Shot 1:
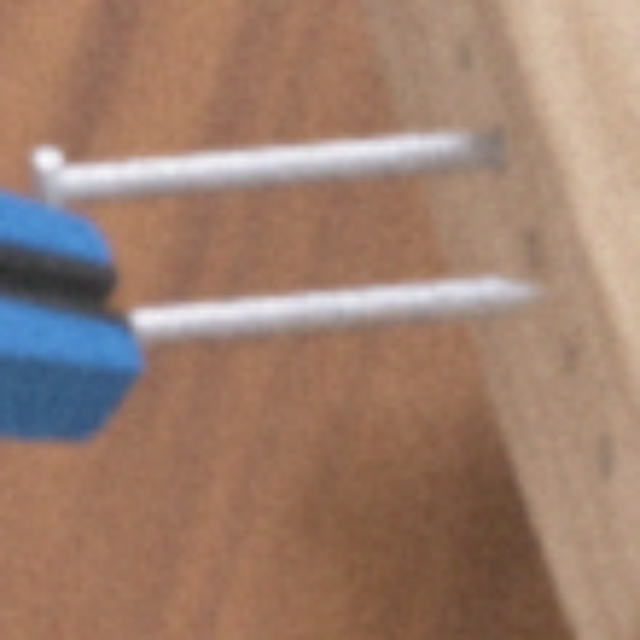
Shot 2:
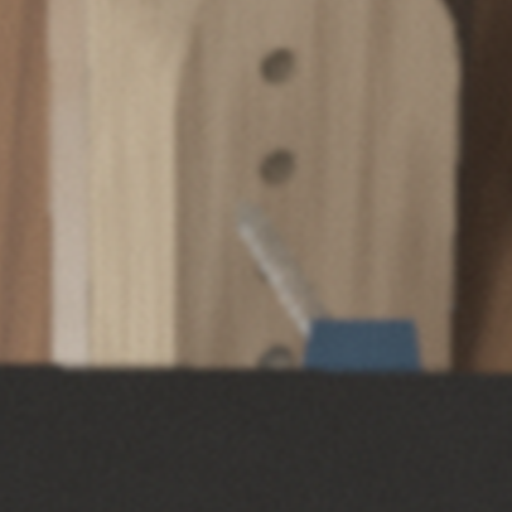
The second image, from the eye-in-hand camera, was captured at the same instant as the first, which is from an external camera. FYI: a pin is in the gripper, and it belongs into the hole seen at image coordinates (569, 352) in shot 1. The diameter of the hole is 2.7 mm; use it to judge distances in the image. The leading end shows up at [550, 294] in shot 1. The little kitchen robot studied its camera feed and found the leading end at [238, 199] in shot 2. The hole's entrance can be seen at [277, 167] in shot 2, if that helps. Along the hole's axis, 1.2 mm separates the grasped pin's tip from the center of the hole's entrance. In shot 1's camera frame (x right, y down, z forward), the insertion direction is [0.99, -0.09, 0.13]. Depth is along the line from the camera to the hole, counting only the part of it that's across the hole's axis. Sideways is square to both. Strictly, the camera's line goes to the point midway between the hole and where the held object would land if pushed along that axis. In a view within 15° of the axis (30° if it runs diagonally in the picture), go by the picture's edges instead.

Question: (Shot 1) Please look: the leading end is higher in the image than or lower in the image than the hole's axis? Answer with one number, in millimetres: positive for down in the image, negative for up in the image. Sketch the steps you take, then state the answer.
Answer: Leading end at [550, 294], hole at [569, 352]
Gap along the axis ≈ 1.2 mm
Pushed straight in, it lands at [571, 292]
Its miss has a component of 58.9 px up in the image
Scale that way ≈ 18.81 px/mm
Offset = 58.9 / 18.81 = 3.1 mm
Final answer: -3.1
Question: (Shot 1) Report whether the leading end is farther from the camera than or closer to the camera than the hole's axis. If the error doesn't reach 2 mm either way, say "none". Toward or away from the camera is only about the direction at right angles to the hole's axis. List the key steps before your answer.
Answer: Shot 1: leading end at [550, 294], hole at [569, 352]
Shot 2: leading end at [238, 199], hole at [277, 167]
Let g be the gap along the axis, d the offset away from shot 1's camera, and s the offset downward in shot 1
s ≈ -3.1 mm
In shot 1 it looks 0.7 mm out along the axis: 0.96 g + 0.27 d = 0.7
In shot 2 it looks 0.1 mm out along the axis: 0.54 g + 0.81 d - 0.23 s = 0.1
Solving: g = 1.2 mm, d = -1.5 mm
Final answer: none
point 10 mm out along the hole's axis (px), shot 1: [386, 369]
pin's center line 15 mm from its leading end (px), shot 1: [275, 320]
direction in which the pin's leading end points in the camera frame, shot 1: [0.99, -0.09, 0.13]
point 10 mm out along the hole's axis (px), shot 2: [325, 235]
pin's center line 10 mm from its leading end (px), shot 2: [283, 271]
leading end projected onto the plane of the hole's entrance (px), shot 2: [233, 191]
